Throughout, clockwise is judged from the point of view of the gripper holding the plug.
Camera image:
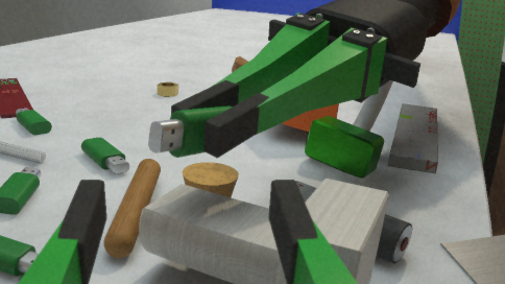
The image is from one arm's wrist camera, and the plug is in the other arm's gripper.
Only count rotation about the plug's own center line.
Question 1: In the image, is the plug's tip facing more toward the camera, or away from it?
toward
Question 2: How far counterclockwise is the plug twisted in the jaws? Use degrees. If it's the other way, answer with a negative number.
-7
